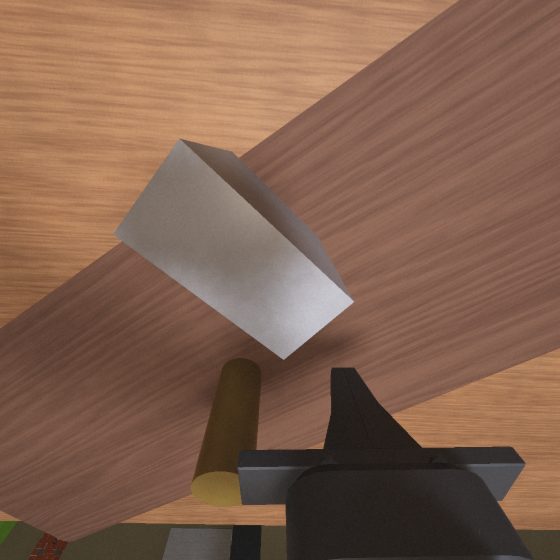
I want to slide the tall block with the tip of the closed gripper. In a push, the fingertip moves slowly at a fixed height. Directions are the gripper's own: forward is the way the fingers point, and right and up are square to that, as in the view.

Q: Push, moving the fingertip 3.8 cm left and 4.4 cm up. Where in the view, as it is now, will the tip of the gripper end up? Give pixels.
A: (263, 295)

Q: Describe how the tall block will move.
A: It slides, and turns clockwise by about 15° (seen from above).
